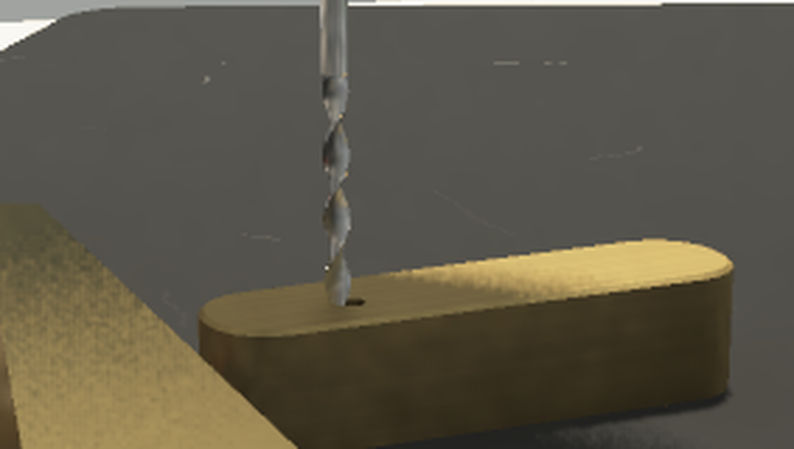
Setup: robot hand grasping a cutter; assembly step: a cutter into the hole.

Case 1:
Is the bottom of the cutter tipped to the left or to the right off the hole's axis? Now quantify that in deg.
0°
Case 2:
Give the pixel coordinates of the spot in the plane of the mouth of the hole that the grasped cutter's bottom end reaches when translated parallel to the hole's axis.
x=337, y=303
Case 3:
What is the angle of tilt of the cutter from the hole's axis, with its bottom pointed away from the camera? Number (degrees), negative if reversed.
0
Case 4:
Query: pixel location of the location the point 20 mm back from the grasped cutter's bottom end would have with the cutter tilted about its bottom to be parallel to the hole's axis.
x=335, y=145
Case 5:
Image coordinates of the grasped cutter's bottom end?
x=337, y=302
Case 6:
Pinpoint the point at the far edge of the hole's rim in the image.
x=351, y=298
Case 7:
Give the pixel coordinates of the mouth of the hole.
x=352, y=302
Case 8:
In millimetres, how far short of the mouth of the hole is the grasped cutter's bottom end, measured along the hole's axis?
0.1 mm
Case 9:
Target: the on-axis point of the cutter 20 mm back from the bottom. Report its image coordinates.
x=335, y=145
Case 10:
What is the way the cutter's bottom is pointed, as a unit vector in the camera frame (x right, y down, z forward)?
[0.08, 0.96, 0.28]
